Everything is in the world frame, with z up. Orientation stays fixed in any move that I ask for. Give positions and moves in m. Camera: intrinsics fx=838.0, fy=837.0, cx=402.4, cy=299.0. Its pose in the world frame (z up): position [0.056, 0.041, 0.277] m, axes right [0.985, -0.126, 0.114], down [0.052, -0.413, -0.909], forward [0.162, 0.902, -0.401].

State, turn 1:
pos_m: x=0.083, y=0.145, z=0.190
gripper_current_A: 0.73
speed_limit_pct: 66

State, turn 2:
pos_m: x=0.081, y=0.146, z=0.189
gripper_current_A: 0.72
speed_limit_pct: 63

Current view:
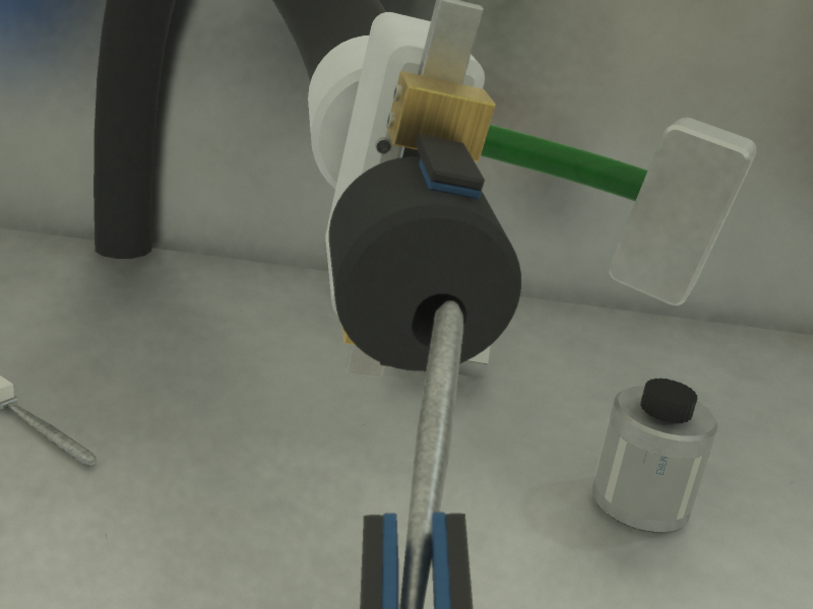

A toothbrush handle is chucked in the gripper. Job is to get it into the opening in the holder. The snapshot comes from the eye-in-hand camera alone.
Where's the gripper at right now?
x=0.081, y=0.146, z=0.189

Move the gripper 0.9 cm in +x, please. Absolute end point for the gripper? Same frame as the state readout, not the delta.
x=0.090, y=0.146, z=0.189

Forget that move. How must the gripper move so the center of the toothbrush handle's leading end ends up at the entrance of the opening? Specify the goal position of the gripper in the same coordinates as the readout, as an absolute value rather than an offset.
x=0.085, y=0.172, z=0.174
